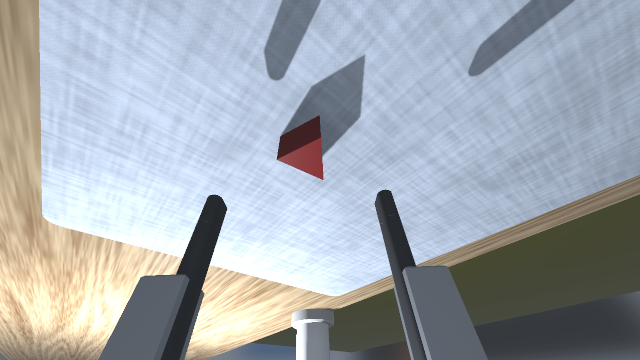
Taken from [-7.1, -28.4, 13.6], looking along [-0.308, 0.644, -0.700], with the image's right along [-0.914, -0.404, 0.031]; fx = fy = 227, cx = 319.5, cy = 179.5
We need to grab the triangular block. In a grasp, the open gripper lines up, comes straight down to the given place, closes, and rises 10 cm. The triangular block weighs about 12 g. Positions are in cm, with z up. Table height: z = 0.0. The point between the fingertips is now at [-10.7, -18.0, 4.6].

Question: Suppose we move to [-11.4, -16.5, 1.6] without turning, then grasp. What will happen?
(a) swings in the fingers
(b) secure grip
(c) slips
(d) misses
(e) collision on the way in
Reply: d
